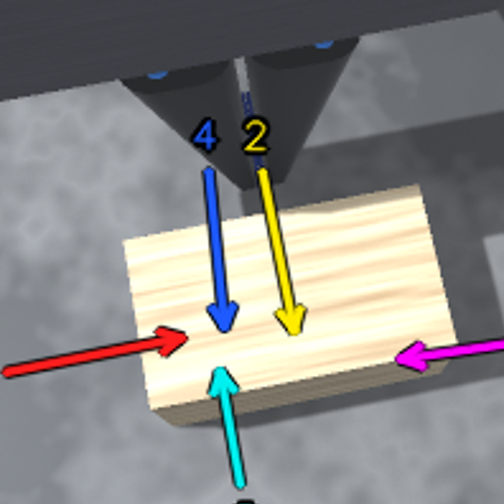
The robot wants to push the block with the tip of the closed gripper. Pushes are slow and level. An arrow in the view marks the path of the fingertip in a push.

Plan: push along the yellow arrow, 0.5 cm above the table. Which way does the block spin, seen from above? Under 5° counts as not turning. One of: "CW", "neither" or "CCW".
neither
